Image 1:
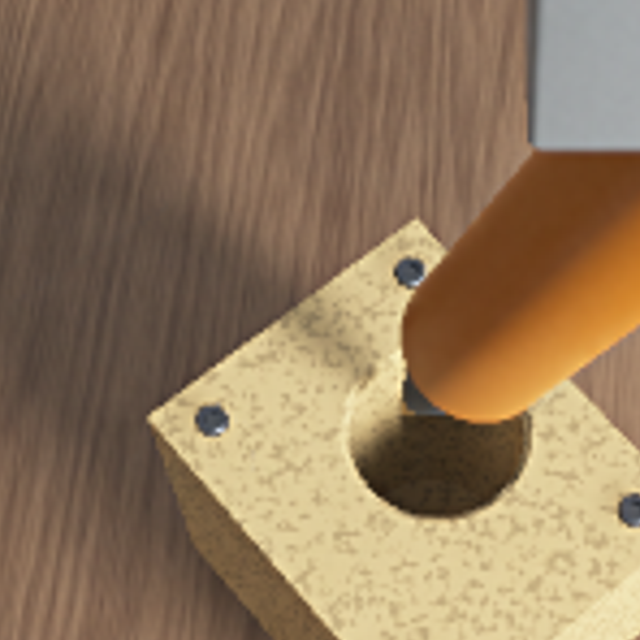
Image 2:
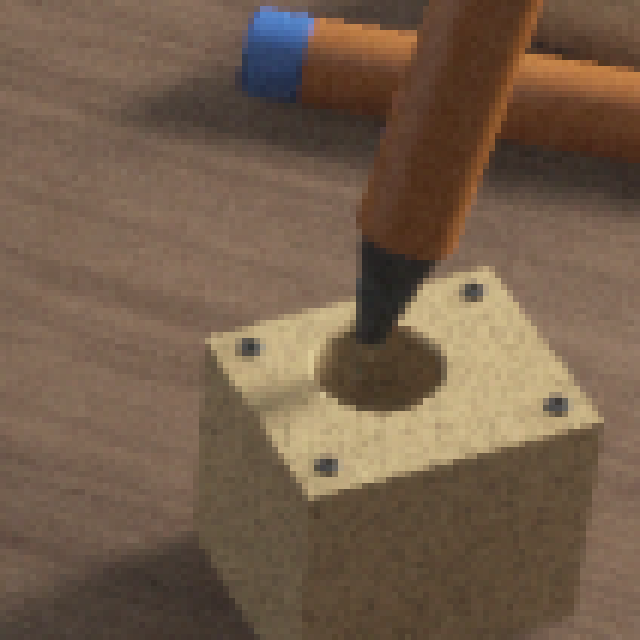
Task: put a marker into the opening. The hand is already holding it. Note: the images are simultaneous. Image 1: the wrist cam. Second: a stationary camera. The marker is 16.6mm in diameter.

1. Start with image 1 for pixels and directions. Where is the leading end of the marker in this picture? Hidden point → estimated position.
[406, 409]

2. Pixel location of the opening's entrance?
[436, 431]

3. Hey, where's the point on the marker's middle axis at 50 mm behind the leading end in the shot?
[565, 261]

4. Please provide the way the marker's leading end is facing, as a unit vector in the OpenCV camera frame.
[-0.28, 0.11, 0.95]

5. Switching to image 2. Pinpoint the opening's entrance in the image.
[377, 366]

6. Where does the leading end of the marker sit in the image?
[355, 374]

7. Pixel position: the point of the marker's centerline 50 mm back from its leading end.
[451, 100]

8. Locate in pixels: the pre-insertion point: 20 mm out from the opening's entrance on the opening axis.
[387, 270]

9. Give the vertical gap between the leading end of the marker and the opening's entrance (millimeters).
0.4 mm

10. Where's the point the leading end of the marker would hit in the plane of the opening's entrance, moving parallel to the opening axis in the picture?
[355, 376]

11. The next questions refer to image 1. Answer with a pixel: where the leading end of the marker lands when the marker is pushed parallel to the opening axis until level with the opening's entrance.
[406, 410]

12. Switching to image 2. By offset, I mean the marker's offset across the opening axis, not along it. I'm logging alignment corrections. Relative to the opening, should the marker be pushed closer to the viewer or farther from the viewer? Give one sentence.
It should be pushed farther from the viewer.

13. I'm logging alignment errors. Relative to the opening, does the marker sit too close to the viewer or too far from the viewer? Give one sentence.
It sits too close to the viewer.

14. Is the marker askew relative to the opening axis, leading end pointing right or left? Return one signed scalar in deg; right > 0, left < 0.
-12

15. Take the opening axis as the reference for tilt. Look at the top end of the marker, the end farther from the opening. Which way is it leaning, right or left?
Right

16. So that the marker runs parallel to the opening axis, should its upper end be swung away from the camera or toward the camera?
Toward

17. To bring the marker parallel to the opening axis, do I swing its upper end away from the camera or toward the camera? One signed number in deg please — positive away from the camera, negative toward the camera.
-14
